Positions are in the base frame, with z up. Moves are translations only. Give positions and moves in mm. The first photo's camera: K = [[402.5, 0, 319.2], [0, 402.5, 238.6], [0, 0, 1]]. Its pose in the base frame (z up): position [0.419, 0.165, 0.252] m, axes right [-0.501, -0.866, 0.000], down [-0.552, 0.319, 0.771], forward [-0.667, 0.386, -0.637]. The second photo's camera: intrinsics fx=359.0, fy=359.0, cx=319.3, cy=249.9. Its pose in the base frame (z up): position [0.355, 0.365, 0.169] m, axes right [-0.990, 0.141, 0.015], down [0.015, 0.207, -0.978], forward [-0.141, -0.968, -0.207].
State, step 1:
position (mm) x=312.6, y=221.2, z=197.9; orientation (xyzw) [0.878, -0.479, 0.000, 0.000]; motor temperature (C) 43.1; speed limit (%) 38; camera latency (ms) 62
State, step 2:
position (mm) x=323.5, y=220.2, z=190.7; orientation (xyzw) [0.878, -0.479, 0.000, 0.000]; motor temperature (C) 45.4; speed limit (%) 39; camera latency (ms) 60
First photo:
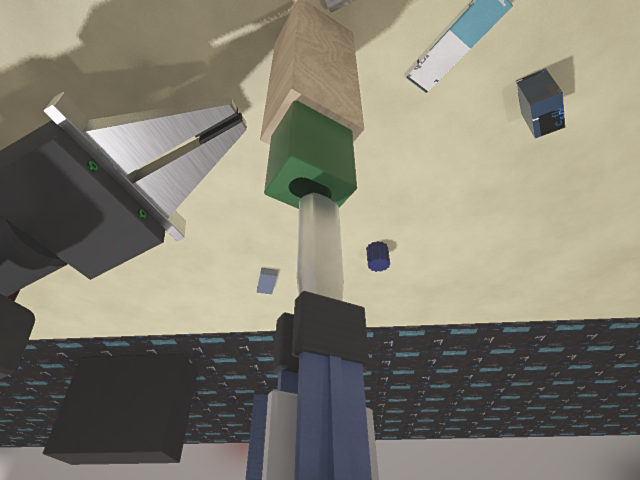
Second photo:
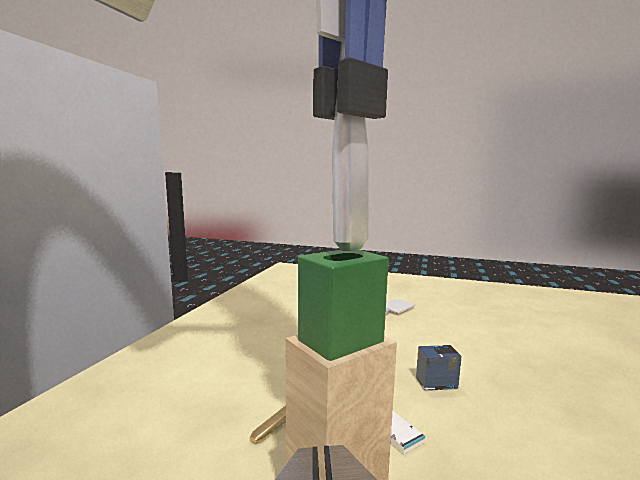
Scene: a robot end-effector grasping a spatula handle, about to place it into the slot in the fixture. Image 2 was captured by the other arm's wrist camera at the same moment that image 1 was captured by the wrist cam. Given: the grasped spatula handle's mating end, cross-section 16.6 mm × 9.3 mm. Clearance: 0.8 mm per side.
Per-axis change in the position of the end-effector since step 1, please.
x=10.9, y=-1.0, z=-7.2
